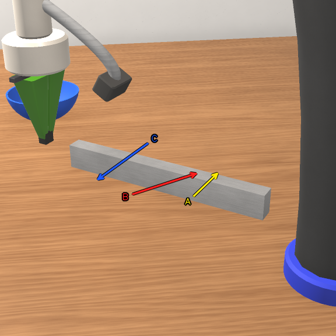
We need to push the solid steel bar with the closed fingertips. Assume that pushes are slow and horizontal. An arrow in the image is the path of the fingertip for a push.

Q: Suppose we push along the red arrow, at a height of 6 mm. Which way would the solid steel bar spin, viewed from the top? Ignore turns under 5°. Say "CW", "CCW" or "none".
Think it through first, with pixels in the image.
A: The push goes from (132, 194) to (195, 173).
In the image, it goes mostly right.
The center of mass is at (162, 176). Projected to the push's height, it's at (162, 183).
The push's line passes through the center of mass.
Pushing right, through the center of mass, slides it with almost no turn.
Answer: none
